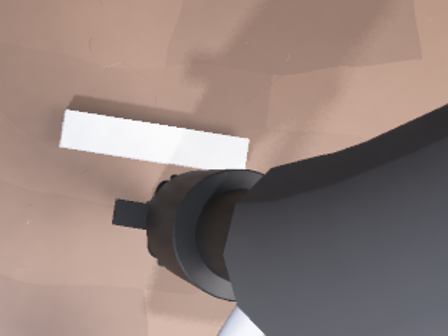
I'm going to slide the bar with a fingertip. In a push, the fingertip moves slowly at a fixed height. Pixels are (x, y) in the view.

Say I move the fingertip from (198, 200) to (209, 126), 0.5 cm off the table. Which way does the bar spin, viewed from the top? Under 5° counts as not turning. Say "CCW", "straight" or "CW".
CCW
